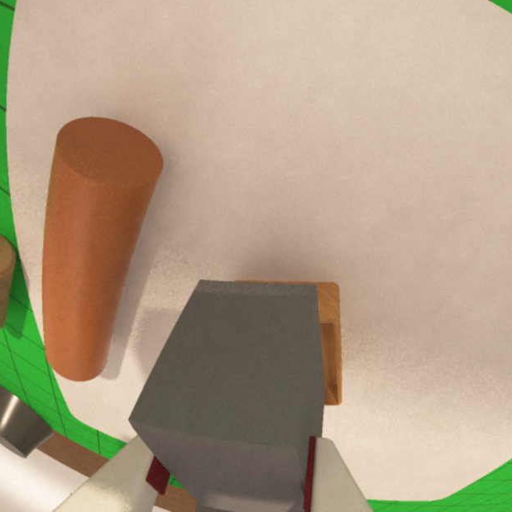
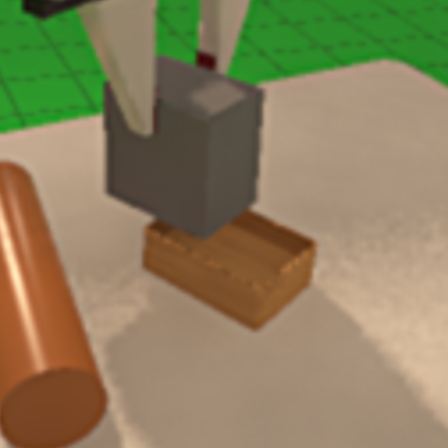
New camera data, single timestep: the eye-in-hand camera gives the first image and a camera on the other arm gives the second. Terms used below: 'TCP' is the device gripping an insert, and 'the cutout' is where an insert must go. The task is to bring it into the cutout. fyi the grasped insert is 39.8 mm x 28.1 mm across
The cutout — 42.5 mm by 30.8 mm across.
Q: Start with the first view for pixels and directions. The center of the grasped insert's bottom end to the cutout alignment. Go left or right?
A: right
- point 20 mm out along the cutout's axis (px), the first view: [278, 425]
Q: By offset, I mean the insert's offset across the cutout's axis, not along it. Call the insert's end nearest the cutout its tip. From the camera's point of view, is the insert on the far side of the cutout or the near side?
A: The near side
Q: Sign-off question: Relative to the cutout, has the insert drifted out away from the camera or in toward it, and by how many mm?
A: In toward the camera, 18.1 mm
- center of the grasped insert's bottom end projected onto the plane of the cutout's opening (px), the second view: [179, 211]
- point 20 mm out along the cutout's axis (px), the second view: [237, 180]
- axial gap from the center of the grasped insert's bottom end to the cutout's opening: 4.6 mm
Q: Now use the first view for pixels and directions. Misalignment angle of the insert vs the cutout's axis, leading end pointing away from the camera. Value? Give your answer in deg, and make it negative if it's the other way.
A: +3
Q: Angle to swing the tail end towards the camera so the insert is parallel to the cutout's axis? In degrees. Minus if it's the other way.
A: -3
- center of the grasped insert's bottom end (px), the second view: [180, 200]
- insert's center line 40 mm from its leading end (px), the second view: [183, 88]
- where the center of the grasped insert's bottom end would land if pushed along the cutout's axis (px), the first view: [270, 327]
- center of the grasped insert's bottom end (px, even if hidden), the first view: [268, 340]
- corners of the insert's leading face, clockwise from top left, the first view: [204, 280], [313, 284], [322, 385], [235, 379]
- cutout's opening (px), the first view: [285, 368]
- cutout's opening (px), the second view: [230, 234]
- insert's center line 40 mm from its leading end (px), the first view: [235, 480]
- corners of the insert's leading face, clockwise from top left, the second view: [108, 196], [159, 164], [253, 204], [203, 240]
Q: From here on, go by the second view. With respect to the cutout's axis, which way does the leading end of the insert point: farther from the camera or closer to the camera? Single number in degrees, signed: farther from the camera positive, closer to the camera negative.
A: -1
